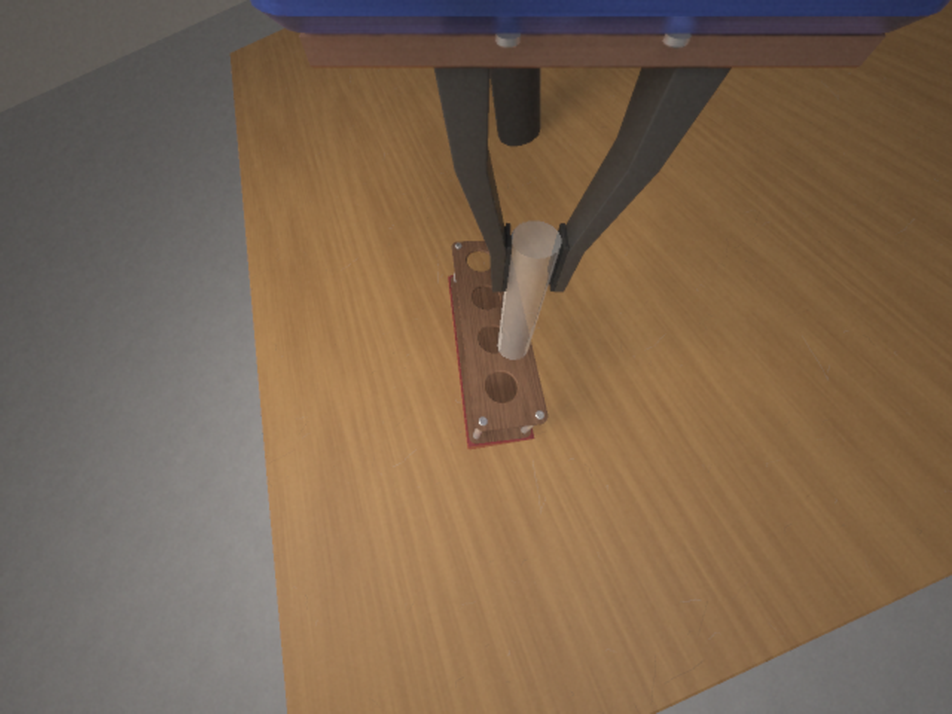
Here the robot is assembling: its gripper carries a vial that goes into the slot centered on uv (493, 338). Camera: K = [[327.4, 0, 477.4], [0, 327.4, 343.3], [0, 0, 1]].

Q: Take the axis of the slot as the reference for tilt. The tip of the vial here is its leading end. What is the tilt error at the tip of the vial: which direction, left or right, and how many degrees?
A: Right, 5°
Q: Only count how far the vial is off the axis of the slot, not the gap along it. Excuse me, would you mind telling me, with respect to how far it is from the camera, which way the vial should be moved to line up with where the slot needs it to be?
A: Farther from the camera
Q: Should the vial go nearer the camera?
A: No
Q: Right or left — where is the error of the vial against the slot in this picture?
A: Right
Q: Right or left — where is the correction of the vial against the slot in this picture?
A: Left
